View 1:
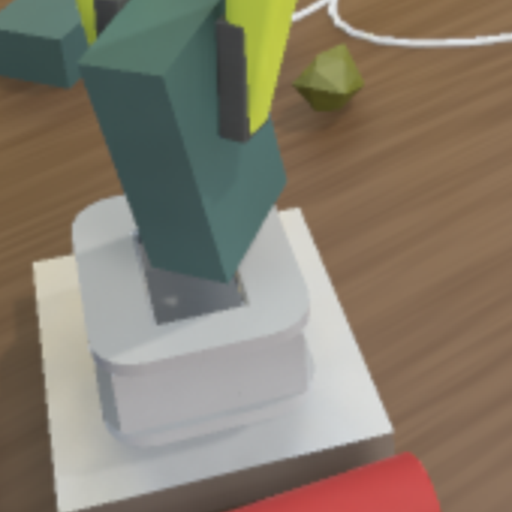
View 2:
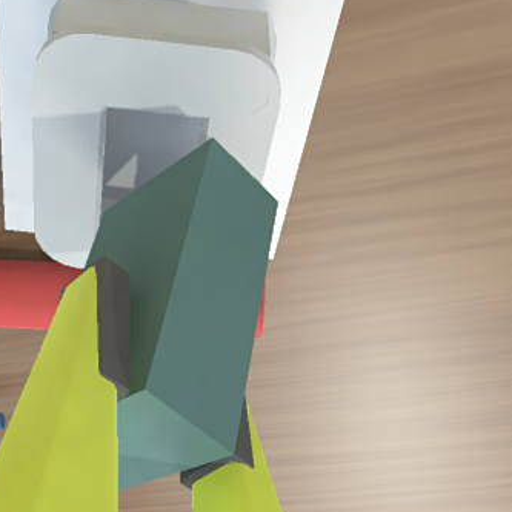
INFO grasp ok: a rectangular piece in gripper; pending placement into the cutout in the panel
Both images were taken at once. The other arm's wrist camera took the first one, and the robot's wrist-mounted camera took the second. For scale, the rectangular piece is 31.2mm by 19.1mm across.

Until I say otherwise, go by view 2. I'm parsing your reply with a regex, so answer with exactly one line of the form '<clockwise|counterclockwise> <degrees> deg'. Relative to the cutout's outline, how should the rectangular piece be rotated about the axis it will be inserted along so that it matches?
counterclockwise 39 deg
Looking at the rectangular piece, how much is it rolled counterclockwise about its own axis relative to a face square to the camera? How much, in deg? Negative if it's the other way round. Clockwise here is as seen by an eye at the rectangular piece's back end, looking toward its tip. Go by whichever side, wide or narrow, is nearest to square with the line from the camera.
-34
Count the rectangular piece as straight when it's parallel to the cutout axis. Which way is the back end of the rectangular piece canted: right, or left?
It's canted left.
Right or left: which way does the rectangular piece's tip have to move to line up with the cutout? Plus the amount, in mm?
8.8 mm left
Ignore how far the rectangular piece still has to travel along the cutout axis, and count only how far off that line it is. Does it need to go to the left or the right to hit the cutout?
left
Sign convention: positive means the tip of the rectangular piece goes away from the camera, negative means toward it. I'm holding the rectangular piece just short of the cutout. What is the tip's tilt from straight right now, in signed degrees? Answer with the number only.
-5
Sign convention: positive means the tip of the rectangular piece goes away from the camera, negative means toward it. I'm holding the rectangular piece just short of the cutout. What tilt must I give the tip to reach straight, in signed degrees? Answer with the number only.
5
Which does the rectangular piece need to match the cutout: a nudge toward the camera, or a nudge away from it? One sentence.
It needs a nudge away from the camera.
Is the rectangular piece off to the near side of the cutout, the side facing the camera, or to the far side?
near
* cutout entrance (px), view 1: x=187, y=266
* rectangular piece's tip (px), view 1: x=221, y=223
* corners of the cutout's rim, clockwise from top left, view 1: x=135, y=232, x=216, y=215, x=244, y=302, x=155, y=322
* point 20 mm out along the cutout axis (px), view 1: x=178, y=194
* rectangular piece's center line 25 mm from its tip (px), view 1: x=195, y=141
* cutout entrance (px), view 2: x=147, y=181
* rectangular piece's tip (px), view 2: x=188, y=206
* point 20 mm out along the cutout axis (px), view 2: x=140, y=244
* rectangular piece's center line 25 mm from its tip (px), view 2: x=163, y=298
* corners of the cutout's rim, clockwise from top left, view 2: x=105, y=110, x=203, y=121, x=183, y=243, x=98, y=233
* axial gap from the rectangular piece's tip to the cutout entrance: 8.8 mm
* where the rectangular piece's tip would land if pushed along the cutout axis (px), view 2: x=189, y=180
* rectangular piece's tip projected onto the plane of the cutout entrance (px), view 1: x=224, y=253
